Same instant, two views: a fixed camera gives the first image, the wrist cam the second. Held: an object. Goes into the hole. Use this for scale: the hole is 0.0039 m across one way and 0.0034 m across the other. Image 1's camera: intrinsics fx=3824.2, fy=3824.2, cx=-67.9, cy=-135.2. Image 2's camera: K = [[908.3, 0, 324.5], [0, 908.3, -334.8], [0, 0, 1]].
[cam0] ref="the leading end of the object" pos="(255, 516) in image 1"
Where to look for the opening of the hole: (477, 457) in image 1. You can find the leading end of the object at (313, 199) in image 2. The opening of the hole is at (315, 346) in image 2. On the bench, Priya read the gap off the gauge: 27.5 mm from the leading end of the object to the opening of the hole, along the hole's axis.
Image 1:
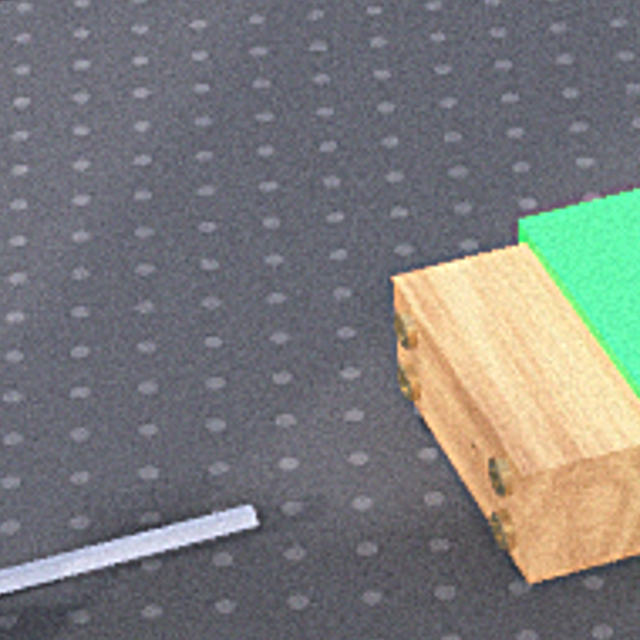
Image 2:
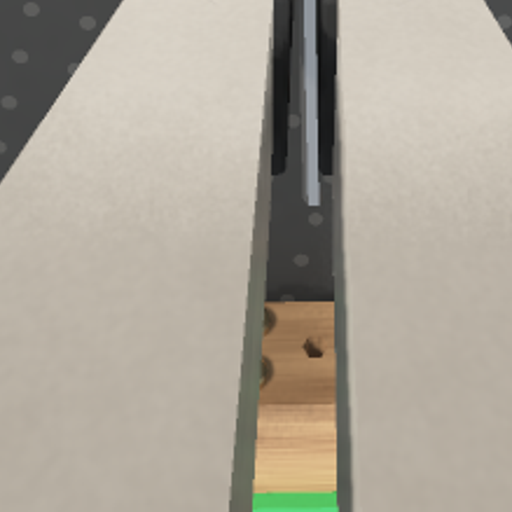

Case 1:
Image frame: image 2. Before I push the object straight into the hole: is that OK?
Yes. It's lined up and straight, so push it straight in.
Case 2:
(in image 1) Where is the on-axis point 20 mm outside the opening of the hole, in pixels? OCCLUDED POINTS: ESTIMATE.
(316, 500)
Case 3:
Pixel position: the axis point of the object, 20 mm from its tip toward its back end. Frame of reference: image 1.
(91, 560)
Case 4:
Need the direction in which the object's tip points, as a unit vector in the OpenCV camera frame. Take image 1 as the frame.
[0.96, -0.22, 0.17]
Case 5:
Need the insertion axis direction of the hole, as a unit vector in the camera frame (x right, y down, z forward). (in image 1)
[0.96, -0.22, 0.17]
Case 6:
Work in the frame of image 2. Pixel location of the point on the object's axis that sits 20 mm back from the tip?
(311, 83)
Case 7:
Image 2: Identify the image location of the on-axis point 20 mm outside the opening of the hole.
(313, 241)
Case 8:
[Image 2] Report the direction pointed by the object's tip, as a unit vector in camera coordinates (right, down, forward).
[0.01, 0.97, 0.26]
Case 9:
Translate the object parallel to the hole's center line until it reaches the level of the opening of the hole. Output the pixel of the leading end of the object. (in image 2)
(316, 344)
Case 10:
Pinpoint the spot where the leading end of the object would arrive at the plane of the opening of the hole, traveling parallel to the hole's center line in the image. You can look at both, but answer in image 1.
(476, 458)
